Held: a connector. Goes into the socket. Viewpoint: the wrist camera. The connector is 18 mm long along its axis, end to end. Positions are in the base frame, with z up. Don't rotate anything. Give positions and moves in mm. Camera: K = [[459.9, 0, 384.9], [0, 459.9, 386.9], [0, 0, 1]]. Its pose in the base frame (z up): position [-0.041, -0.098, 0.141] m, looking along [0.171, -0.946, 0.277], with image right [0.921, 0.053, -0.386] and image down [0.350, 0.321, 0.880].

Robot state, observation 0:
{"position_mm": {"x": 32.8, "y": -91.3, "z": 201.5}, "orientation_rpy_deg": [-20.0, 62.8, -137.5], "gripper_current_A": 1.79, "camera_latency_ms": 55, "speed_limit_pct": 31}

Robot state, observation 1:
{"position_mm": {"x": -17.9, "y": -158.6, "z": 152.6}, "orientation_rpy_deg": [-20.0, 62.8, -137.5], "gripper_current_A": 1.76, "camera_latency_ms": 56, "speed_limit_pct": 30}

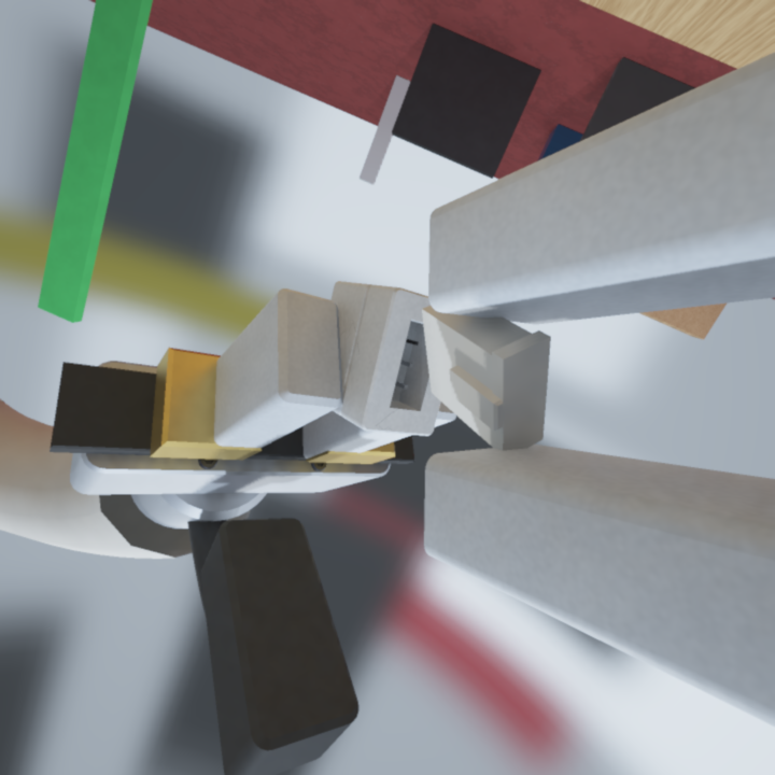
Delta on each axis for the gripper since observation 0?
{"x": -50.7, "y": -67.3, "z": -48.9}
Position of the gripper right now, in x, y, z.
{"x": -17.9, "y": -158.6, "z": 152.6}
